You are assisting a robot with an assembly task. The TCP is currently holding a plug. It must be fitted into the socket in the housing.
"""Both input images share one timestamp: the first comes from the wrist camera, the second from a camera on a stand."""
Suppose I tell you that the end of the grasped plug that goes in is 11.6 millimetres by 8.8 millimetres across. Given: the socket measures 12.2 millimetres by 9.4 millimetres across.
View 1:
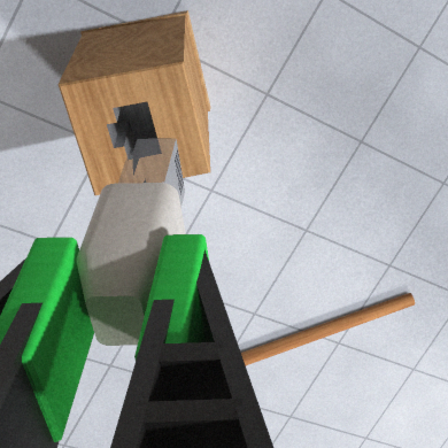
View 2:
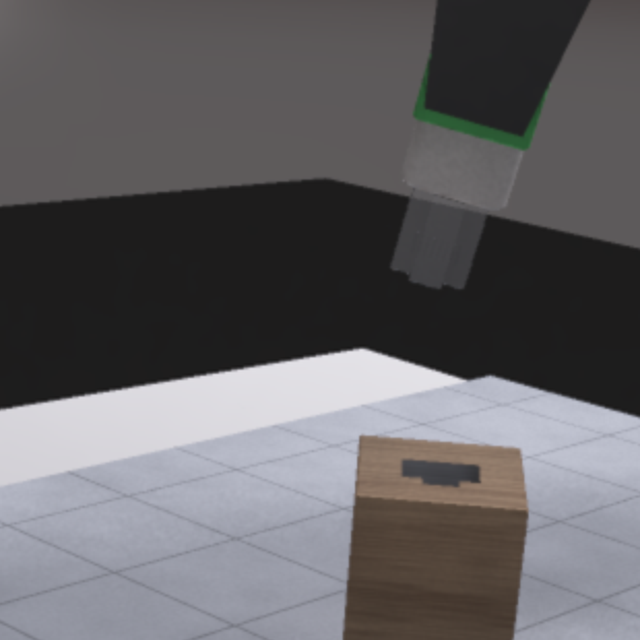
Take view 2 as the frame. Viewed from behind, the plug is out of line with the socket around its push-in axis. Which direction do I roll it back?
Counterclockwise
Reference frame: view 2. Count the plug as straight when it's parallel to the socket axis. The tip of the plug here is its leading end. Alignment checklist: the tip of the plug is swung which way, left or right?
left
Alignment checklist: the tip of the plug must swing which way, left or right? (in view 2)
right
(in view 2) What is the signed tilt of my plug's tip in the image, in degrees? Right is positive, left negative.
-10°
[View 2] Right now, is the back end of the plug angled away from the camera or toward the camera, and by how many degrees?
Toward the camera, 10 degrees
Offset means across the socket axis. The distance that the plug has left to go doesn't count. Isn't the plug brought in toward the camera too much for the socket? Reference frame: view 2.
No
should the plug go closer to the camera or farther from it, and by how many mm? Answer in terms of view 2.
closer to the camera, 7 mm
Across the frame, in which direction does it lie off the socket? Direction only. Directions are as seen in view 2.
left
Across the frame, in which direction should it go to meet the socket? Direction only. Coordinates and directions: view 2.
right
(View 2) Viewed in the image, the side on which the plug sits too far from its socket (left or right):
Left
